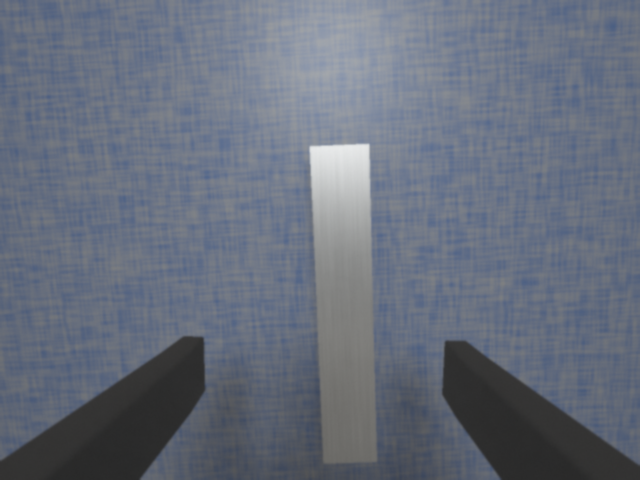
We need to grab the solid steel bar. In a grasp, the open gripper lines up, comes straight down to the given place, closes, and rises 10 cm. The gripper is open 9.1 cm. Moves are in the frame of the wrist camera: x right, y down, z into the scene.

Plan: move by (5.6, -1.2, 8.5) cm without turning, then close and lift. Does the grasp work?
No.

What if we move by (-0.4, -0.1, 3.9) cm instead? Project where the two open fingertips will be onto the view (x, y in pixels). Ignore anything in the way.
(219, 337) and (408, 340)

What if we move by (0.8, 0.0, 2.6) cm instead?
(238, 345) and (441, 348)

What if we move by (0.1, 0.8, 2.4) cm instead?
(223, 364) and (428, 368)

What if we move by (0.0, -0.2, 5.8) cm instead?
(237, 326) and (408, 328)

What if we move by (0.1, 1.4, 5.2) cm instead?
(236, 359) and (412, 362)

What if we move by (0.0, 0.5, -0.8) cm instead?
(196, 384) and (449, 389)

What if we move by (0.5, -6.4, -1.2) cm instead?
(210, 194) and (469, 197)
